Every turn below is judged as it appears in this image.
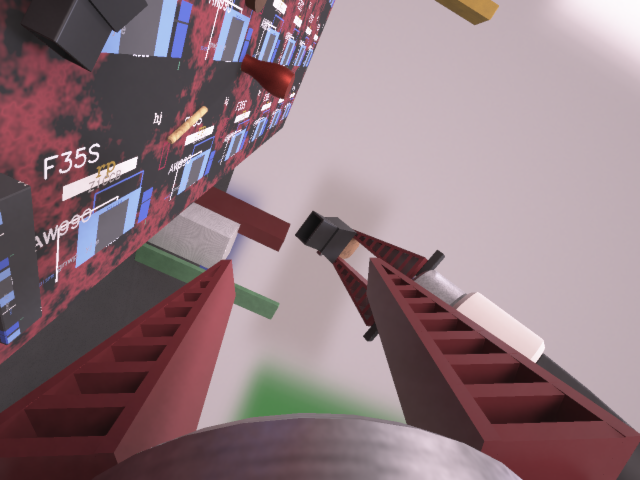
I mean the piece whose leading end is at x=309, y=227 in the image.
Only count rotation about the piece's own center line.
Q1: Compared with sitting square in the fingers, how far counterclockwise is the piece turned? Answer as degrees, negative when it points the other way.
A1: 0
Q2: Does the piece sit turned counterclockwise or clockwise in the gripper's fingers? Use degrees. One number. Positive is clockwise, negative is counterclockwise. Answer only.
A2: 0
